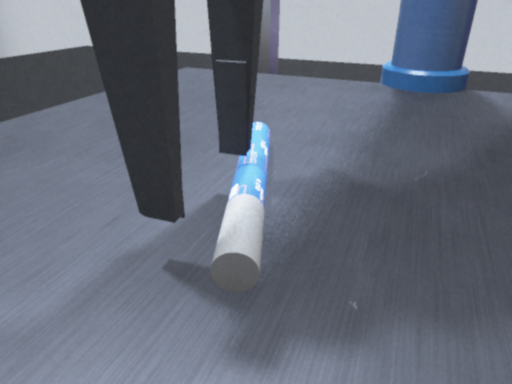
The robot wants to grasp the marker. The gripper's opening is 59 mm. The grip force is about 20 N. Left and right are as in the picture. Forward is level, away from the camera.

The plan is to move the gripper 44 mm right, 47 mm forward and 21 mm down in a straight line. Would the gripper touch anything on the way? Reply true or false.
true
